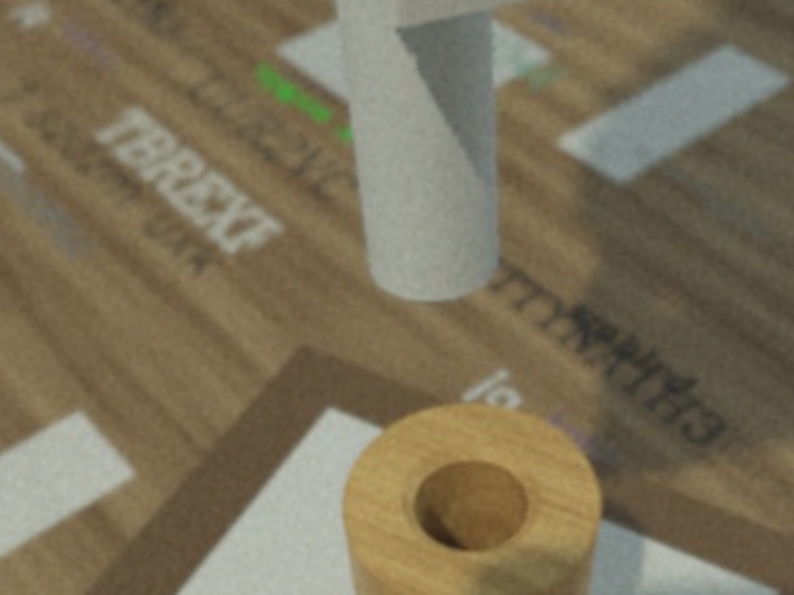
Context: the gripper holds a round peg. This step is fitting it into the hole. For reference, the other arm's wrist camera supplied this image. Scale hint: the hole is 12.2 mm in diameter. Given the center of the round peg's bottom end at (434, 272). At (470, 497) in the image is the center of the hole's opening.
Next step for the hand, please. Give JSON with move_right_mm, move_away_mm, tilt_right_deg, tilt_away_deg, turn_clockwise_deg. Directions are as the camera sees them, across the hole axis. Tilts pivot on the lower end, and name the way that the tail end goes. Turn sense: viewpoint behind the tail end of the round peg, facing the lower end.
{"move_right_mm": 3.0, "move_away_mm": -4.7, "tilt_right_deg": 2, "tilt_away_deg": -5, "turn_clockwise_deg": 0}

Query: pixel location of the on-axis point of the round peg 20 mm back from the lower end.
(418, 53)

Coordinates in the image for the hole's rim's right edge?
(529, 495)

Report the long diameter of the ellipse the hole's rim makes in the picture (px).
116 px

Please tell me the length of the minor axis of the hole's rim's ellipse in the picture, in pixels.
91 px

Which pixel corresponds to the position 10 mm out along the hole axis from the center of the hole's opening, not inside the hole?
(470, 434)

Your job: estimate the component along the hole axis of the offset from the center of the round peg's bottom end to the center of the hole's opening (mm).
26.6 mm

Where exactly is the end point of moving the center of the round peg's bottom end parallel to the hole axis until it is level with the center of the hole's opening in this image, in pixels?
(442, 463)

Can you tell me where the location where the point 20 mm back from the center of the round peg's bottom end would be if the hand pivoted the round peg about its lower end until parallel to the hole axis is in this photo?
(426, 65)

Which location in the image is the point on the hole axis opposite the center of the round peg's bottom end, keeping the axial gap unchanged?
(469, 308)
